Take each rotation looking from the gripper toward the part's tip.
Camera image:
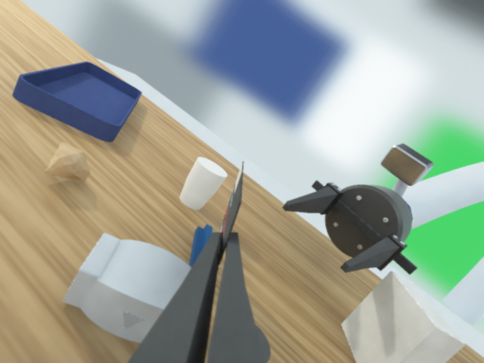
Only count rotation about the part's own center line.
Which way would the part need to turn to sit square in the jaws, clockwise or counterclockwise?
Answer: Counterclockwise

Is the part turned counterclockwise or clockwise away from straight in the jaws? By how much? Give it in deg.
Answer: 18° clockwise
